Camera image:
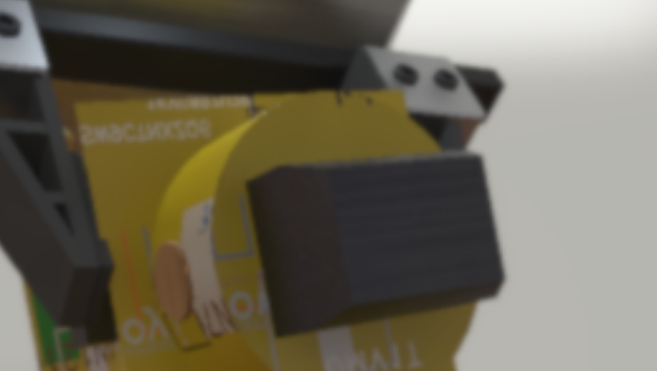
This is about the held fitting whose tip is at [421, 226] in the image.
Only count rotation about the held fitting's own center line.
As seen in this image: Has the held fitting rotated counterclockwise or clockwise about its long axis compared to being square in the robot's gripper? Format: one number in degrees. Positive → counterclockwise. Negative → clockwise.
9

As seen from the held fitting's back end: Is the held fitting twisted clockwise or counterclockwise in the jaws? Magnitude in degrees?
9 deg clockwise

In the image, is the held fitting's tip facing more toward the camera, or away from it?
toward

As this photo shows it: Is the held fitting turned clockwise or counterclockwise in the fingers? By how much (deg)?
9 deg counterclockwise
